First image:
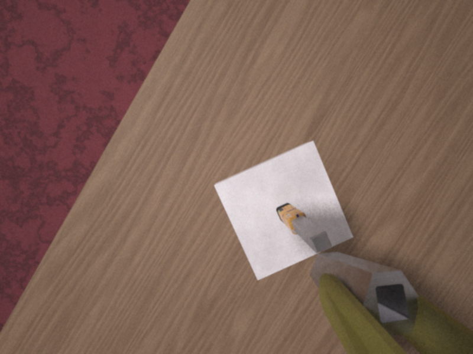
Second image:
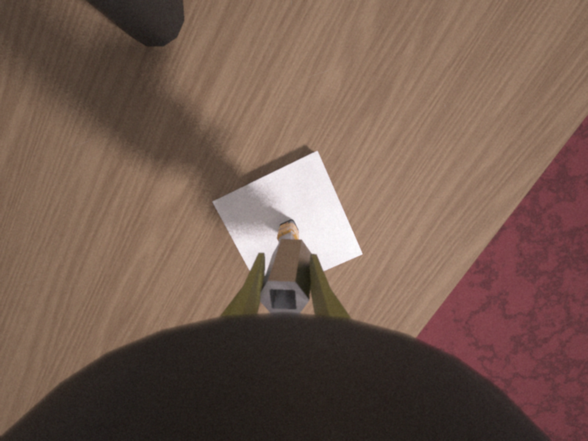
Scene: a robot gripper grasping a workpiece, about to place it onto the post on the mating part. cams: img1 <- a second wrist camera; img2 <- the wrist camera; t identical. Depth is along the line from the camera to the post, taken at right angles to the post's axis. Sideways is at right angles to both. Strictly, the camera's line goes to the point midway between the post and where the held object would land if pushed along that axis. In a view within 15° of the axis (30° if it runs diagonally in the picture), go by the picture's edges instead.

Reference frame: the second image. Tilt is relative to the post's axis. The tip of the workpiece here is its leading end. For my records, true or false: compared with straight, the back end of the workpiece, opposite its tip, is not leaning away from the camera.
False

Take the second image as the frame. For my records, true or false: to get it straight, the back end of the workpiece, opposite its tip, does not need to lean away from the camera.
True
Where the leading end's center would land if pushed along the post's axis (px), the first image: [314, 256]
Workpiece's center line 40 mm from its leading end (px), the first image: [390, 301]

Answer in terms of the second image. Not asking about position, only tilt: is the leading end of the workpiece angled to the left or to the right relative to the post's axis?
Right
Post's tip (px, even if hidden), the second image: [286, 257]
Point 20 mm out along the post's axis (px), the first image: [336, 255]
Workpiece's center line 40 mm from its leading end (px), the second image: [283, 298]

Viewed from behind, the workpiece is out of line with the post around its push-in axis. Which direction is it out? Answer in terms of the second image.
Clockwise

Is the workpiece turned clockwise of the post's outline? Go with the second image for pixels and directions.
Yes.
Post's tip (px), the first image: [321, 242]

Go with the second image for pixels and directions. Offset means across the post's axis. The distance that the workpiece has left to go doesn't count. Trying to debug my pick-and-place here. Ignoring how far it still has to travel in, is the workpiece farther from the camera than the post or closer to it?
Closer

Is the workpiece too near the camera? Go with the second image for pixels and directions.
Yes
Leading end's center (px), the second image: [292, 254]
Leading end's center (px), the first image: [329, 272]
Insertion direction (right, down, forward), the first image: [-0.03, -0.06, 1.00]

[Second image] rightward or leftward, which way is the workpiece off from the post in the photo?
rightward

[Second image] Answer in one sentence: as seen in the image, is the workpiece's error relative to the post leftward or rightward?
Its error is rightward.
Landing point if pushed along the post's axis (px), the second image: [292, 244]
